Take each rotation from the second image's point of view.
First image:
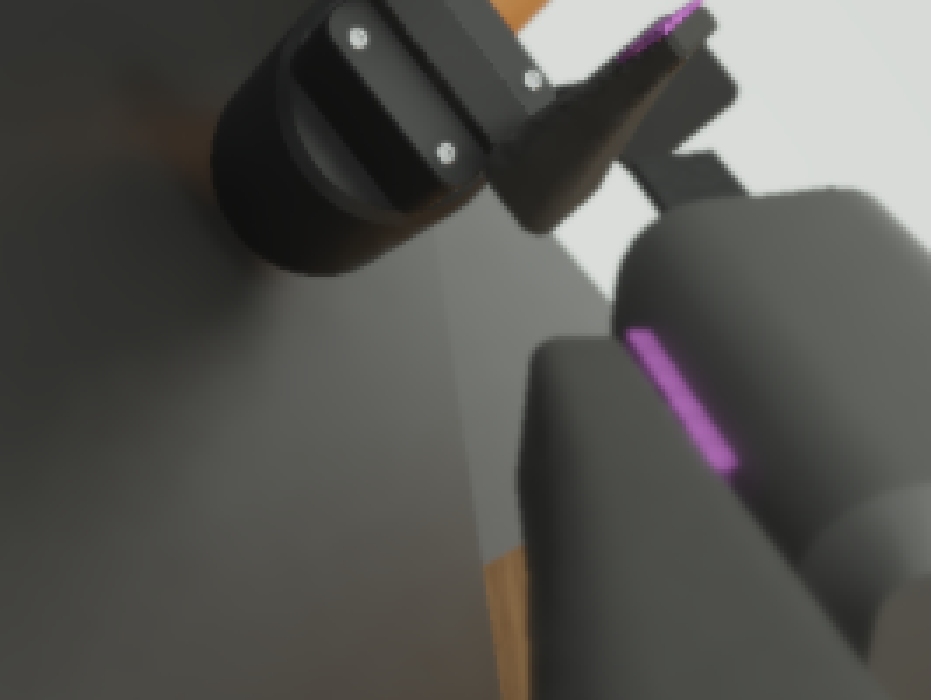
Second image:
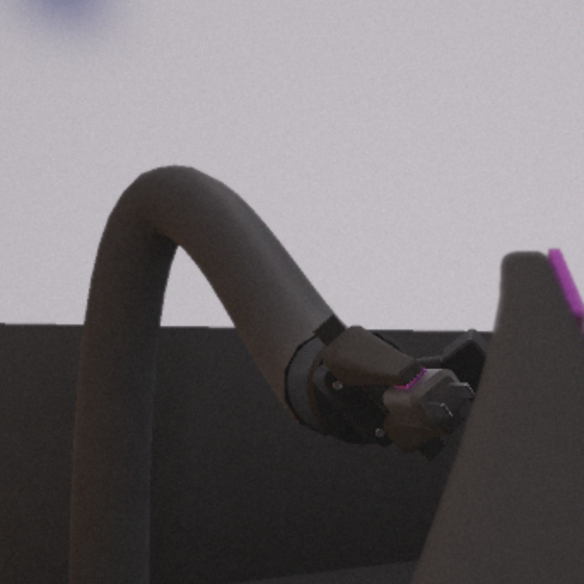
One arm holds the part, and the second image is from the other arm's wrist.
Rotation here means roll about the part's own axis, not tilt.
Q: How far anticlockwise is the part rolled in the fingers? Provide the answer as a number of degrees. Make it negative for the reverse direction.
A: -6
